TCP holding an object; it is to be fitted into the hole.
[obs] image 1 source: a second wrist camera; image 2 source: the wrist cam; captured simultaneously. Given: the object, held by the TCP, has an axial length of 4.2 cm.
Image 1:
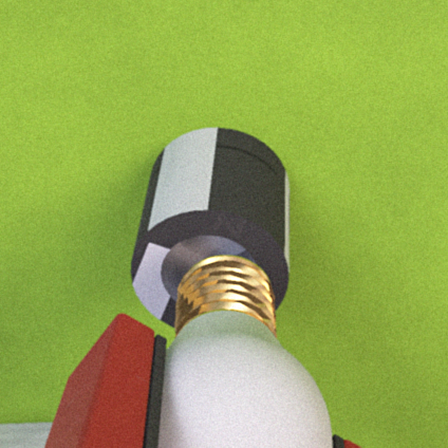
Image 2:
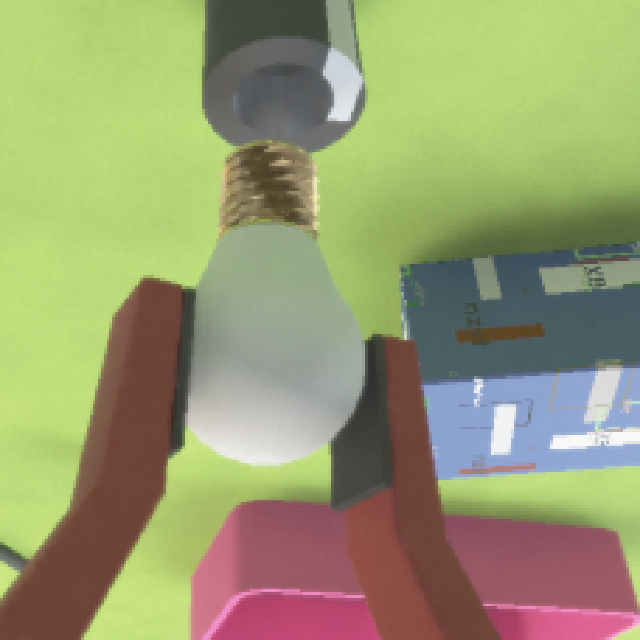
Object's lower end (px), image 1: (225,293)
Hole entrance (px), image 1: (209,275)
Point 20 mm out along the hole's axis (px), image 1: (199,369)
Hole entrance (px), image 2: (283,101)
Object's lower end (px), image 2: (269,167)
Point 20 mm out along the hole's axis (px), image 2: (289,205)
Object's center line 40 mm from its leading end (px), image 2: (263,443)
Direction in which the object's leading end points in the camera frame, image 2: [0.02, -0.79, 0.61]
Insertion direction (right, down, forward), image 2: [-0.02, -0.72, 0.69]
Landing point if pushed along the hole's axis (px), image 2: (267,123)
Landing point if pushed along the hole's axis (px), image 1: (228,254)

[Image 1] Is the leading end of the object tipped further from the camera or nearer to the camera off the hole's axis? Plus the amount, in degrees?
Further, 6 degrees

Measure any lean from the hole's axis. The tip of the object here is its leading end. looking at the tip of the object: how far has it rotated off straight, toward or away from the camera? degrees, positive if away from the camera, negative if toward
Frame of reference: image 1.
+6°

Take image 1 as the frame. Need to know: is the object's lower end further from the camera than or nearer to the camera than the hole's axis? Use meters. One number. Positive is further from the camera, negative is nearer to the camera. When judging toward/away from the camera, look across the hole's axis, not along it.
-0.0043

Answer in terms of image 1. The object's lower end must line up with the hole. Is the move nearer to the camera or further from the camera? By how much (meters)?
Further, 0.0043 m

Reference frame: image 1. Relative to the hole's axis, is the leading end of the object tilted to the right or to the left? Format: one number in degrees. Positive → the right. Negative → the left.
-3

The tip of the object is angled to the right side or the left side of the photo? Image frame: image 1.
It is angled to the left side.

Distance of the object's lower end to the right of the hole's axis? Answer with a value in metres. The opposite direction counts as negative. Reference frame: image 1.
0.0026

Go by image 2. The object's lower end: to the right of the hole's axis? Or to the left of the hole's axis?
Left

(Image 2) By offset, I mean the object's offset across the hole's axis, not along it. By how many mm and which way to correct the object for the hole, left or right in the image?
2.5 mm right
